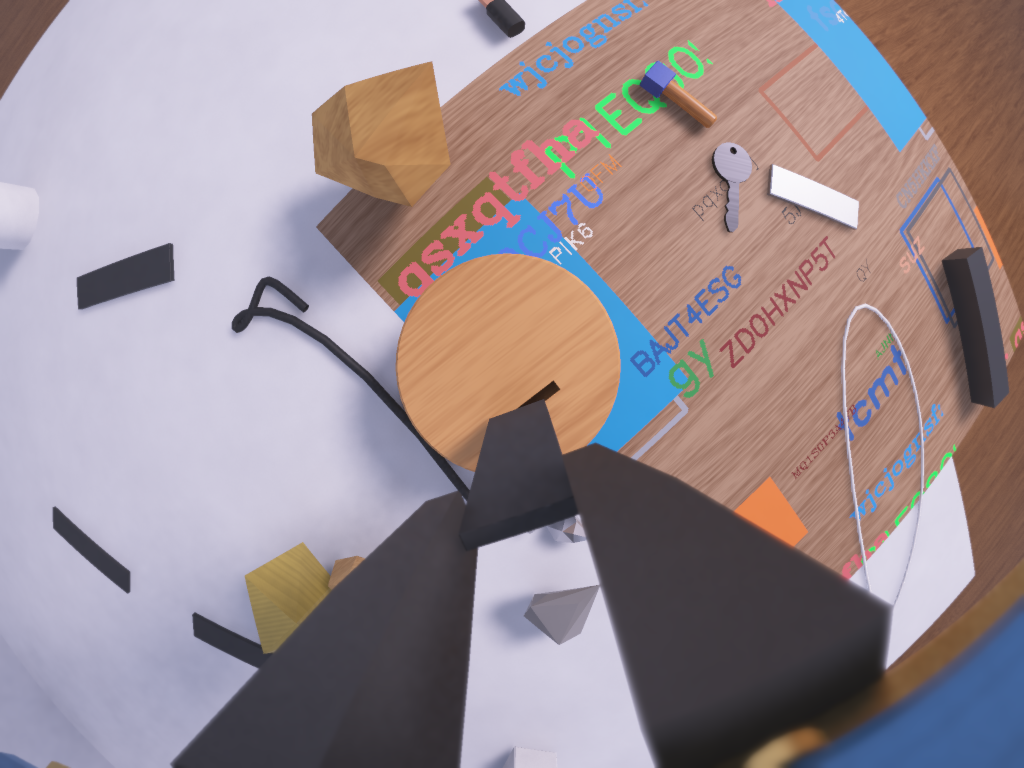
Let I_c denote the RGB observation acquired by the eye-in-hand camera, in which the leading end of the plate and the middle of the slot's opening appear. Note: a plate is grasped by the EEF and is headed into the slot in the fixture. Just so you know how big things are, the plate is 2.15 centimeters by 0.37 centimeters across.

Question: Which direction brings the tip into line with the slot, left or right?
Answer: Right
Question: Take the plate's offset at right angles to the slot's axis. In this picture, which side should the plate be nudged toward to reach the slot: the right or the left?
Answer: It should be nudged toward the right.
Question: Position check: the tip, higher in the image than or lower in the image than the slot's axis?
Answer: Lower
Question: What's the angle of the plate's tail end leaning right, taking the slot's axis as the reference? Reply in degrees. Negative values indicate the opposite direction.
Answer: 0
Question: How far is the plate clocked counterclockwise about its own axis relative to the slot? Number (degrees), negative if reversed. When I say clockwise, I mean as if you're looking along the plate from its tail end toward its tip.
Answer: -18
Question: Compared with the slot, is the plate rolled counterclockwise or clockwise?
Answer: Clockwise
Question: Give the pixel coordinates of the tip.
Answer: (518, 413)
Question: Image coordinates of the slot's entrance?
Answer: (533, 403)
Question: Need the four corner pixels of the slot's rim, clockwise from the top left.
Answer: (506, 416), (553, 380), (560, 389), (513, 425)
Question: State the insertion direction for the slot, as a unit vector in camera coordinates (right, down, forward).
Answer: [0.01, -0.14, 0.99]
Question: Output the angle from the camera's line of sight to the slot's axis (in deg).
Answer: 11°
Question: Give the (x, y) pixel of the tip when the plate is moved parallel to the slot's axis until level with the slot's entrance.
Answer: (518, 412)
